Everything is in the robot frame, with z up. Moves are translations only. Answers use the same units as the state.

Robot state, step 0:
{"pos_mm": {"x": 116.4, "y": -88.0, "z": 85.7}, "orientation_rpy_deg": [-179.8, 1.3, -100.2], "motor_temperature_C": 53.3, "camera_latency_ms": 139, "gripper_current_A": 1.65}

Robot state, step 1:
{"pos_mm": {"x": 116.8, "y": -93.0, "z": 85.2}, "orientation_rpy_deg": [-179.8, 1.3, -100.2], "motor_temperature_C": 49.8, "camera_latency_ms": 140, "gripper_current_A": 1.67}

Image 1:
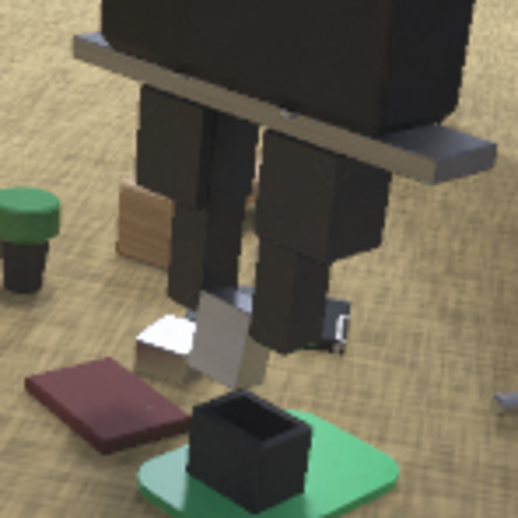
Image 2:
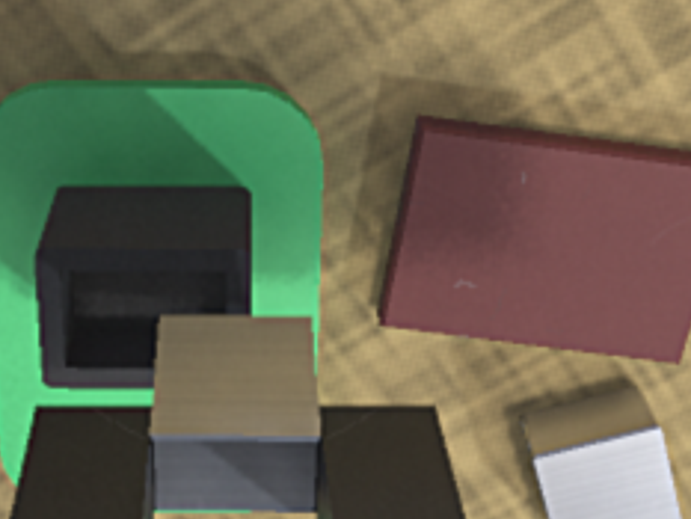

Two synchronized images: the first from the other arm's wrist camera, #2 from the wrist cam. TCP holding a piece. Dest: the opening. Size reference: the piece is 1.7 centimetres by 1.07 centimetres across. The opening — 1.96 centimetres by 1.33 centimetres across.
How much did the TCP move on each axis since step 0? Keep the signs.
{"x": 0.4, "y": -5.0, "z": -0.5}
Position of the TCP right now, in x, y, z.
{"x": 116.8, "y": -93.0, "z": 85.2}
